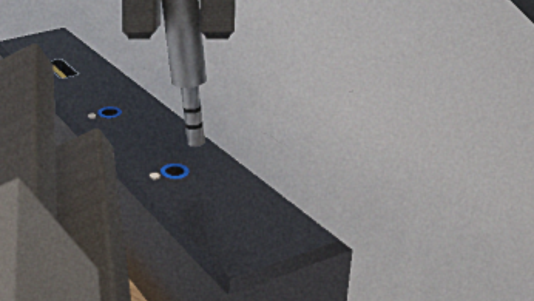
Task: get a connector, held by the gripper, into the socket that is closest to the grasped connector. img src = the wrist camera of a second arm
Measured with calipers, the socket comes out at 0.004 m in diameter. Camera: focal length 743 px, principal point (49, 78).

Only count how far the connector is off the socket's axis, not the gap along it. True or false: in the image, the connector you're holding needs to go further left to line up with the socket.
True

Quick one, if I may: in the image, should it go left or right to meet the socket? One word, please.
left

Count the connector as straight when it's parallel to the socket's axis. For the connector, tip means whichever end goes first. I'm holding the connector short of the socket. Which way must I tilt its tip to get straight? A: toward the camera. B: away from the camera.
B

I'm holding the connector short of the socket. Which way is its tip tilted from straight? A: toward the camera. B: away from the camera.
A

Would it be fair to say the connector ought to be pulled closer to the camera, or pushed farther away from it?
pushed

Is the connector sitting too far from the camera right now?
No

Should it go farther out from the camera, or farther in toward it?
Farther out from the camera, 1.9 mm.

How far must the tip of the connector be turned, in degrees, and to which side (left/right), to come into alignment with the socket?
6 degrees, left

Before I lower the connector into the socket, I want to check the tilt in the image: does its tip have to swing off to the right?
No
